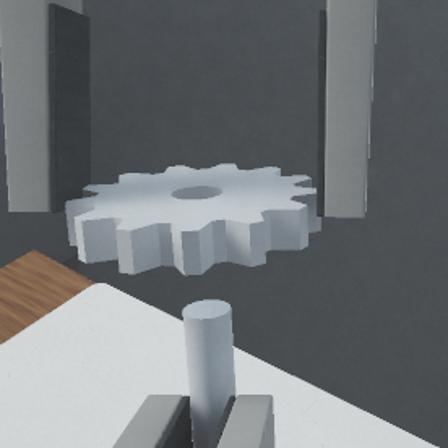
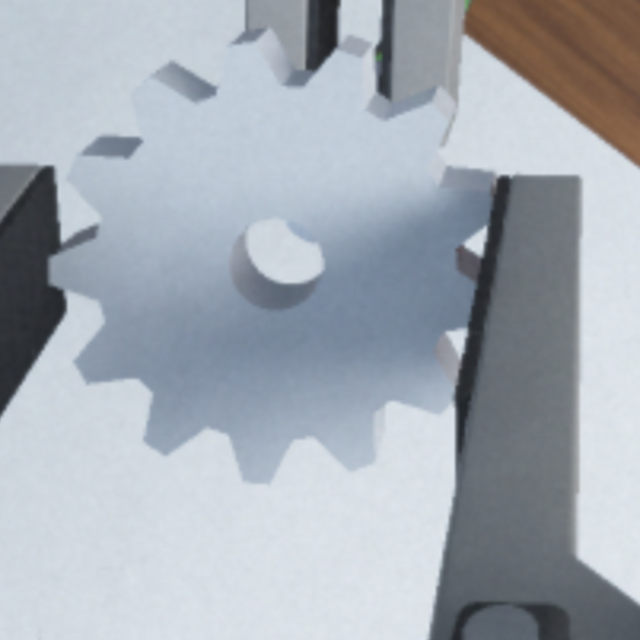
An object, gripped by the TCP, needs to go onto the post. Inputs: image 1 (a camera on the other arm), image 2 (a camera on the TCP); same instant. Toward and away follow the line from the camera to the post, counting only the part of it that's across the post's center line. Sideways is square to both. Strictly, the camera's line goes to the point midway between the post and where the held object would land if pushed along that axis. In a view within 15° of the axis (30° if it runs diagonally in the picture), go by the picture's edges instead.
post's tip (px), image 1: (206,309)
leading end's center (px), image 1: (199,231)
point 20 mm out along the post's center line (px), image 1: (199,208)
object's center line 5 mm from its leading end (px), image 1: (197,204)
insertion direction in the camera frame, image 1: [0.00, 0.96, 0.27]
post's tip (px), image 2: (320,204)
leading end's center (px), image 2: (291,239)
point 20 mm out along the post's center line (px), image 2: (283,267)
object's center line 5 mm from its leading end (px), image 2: (280,256)
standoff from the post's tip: 16 mm
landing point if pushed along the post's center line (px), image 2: (320,192)
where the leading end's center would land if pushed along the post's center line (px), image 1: (205,312)

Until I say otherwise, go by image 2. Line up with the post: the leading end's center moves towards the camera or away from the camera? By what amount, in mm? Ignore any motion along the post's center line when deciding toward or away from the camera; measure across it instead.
away, 1 mm

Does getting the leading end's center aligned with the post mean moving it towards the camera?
no
